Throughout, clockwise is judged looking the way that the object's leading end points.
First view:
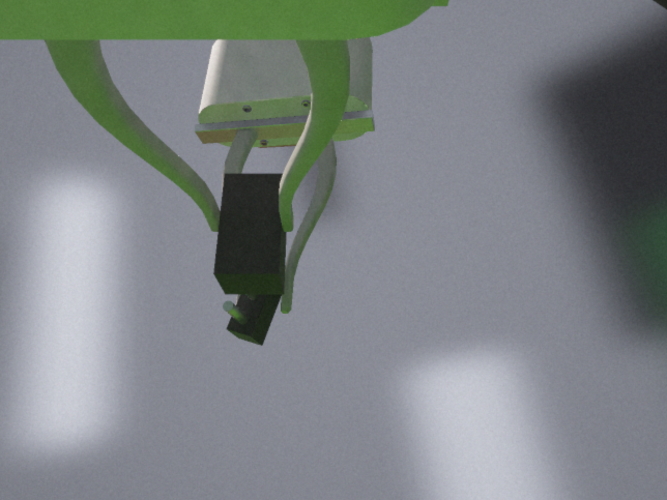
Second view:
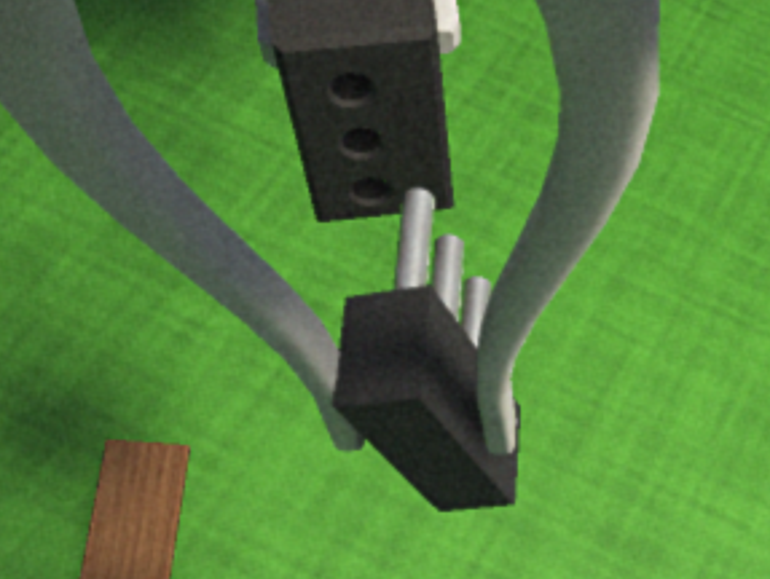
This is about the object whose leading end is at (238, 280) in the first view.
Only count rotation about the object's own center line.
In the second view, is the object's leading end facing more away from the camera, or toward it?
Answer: Away
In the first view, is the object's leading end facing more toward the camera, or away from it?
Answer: Toward
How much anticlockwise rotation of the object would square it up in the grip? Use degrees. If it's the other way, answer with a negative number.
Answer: -16
